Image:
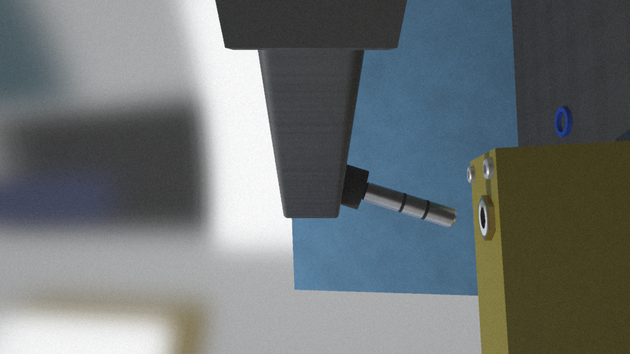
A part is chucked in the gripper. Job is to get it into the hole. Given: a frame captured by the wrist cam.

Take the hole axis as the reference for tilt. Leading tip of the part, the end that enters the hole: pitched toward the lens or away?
Away
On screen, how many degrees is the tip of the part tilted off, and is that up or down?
19°, down
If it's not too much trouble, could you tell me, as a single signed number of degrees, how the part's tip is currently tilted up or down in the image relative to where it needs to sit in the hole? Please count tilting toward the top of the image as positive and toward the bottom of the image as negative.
-19°
